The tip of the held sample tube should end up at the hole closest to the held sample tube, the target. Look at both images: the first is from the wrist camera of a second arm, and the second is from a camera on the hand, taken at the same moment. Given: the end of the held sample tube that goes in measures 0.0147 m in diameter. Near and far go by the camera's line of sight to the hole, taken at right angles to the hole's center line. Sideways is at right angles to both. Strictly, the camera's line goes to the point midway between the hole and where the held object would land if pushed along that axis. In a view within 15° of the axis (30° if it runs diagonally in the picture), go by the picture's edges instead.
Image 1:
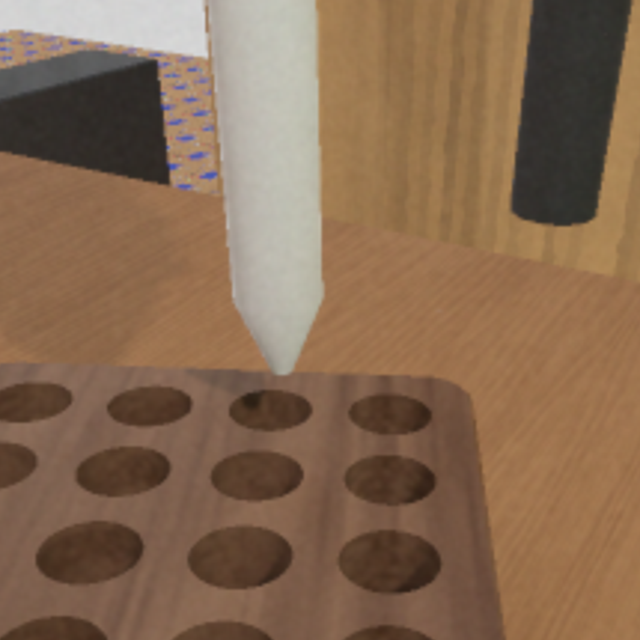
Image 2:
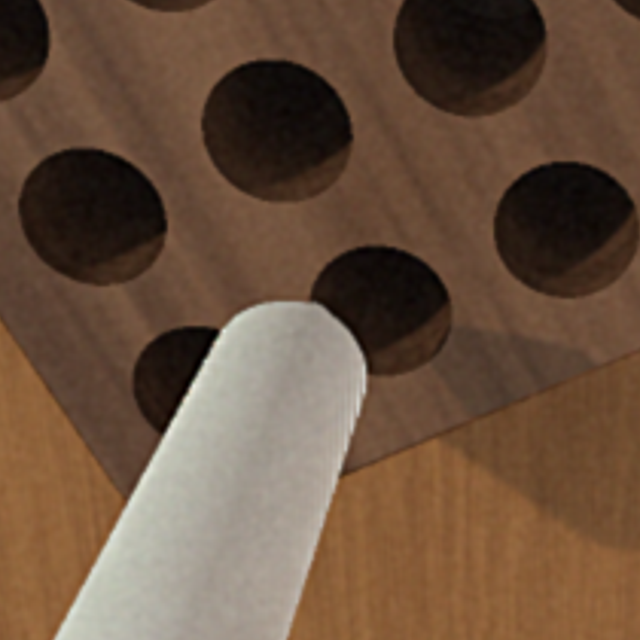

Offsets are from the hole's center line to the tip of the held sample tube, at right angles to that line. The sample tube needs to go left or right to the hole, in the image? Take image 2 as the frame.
Right

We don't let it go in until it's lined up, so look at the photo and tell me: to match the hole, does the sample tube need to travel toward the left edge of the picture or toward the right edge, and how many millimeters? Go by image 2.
Toward the right edge, 6.5 mm

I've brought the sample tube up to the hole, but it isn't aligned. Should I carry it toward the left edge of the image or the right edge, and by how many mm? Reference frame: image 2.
The right edge, 6.5 mm

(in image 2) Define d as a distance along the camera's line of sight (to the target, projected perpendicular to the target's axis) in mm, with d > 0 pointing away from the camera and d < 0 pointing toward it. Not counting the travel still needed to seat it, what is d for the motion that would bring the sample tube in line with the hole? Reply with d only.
2.0

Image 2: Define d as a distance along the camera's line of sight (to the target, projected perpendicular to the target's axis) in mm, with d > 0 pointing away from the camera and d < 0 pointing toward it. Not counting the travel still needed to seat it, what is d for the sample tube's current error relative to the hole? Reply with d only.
-2.0
